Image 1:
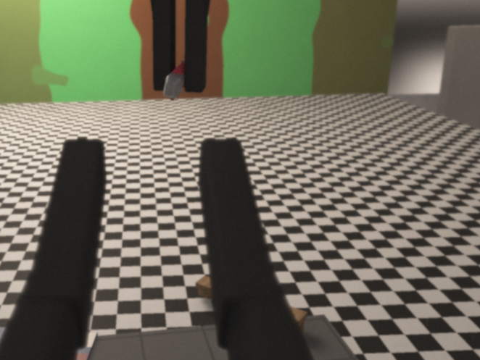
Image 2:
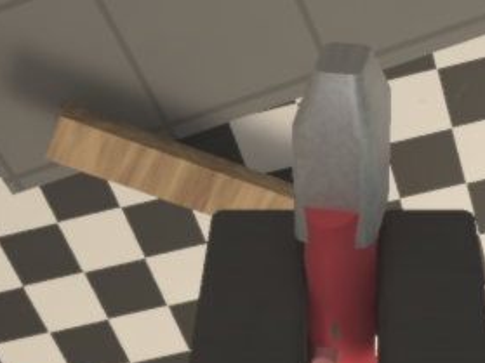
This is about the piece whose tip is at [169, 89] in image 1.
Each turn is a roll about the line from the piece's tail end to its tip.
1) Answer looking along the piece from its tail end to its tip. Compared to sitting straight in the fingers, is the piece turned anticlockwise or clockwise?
anticlockwise
